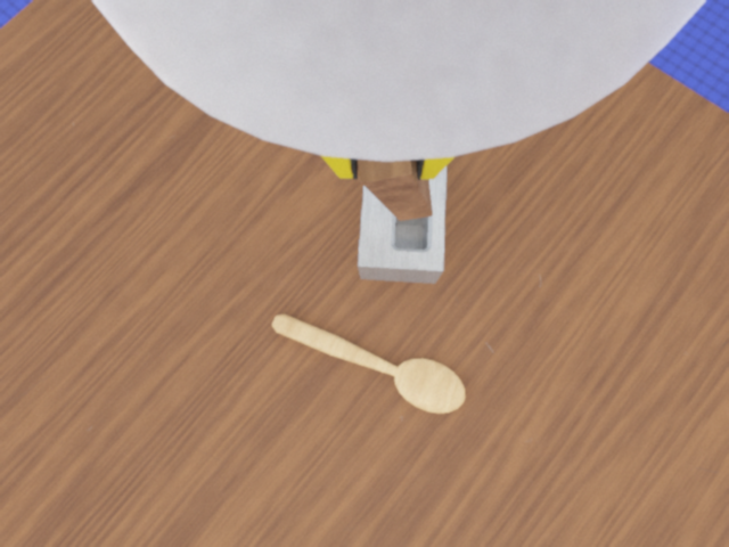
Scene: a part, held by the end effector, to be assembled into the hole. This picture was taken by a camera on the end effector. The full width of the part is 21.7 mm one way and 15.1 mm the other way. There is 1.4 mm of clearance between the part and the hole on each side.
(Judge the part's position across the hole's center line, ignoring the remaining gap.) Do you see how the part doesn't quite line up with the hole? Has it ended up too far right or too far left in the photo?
It's ended up too far left.
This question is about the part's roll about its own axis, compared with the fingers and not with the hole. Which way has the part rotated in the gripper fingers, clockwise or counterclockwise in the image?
Counterclockwise
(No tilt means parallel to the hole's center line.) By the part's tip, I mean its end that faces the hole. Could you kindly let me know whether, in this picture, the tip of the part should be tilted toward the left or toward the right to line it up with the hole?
The tip should be tilted toward the left.
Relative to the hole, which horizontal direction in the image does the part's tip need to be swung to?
Left
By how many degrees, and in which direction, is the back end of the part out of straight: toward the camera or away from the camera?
12°, toward the camera
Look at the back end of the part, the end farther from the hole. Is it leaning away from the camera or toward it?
Toward it
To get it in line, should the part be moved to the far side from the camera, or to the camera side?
To the far side from the camera, 2 mm.
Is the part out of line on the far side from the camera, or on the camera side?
On the camera side, 2 mm.
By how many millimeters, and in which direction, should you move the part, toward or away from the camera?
2 mm away from the camera
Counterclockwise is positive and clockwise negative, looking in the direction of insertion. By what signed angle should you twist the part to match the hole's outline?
-8°
